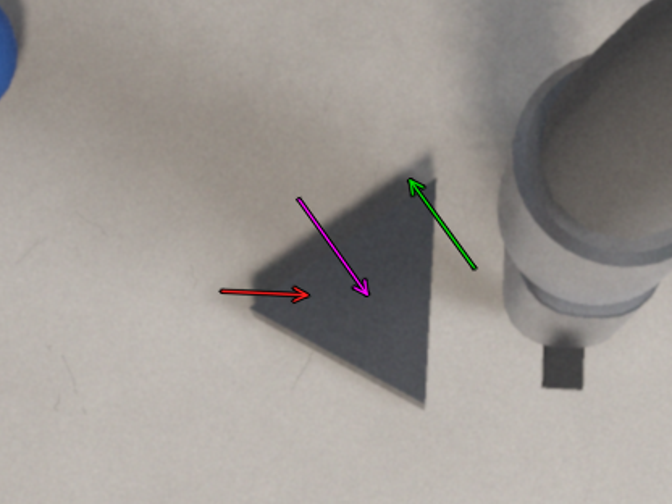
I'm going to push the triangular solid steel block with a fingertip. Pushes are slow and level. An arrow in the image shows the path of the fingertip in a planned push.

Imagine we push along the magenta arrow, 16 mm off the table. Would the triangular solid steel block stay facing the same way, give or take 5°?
Yes
